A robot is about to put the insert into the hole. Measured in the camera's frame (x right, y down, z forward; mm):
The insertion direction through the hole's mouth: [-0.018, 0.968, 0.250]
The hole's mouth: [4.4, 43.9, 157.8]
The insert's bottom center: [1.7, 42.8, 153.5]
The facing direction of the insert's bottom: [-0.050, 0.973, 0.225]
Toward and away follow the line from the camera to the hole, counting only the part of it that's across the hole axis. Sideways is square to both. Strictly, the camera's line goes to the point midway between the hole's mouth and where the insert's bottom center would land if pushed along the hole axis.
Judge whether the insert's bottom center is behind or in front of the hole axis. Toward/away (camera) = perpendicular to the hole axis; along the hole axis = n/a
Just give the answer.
In front
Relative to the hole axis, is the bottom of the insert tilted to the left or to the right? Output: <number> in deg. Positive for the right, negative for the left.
-2
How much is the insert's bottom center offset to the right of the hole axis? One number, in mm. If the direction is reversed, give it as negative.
-2.6
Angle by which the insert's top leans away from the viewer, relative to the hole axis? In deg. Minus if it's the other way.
2
